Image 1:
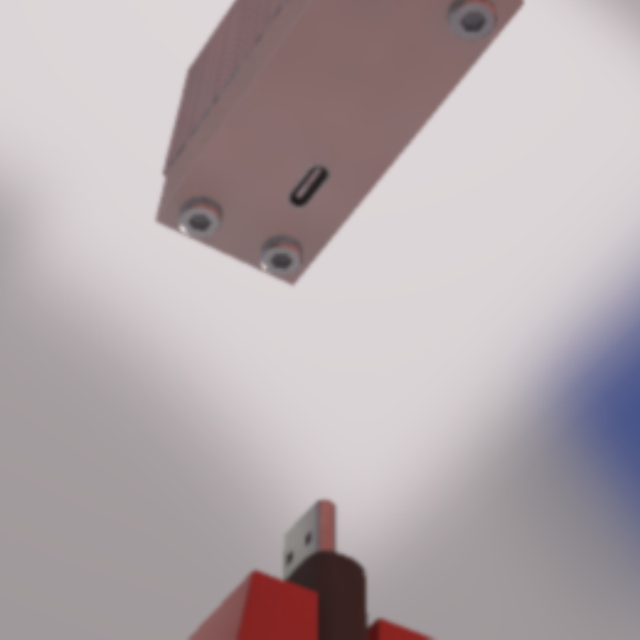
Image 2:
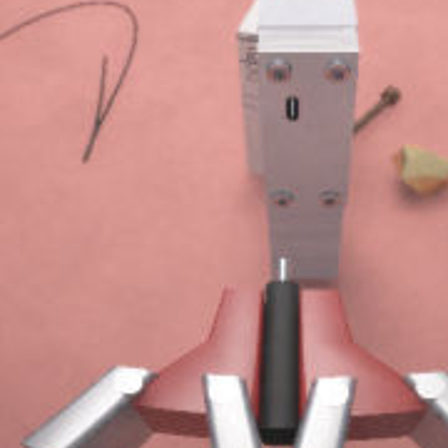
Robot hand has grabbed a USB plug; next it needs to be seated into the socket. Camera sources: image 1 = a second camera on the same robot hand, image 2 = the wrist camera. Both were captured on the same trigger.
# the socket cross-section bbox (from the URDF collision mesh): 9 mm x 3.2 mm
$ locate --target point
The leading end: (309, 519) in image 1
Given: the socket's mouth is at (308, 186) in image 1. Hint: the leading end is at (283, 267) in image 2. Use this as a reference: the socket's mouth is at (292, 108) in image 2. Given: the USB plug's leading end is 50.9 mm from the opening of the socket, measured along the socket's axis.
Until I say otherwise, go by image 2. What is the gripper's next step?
Shift the USB plug 1.4 mm right. Then slide it straight in.
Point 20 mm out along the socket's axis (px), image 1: (305, 286)
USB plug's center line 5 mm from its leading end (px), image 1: (309, 569)
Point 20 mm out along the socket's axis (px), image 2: (291, 162)
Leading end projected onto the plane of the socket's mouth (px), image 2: (287, 108)
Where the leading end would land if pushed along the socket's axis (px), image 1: (316, 189)
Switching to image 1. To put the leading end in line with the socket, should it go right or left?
Left
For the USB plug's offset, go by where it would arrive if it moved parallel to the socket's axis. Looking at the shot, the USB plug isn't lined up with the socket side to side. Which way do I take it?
Left
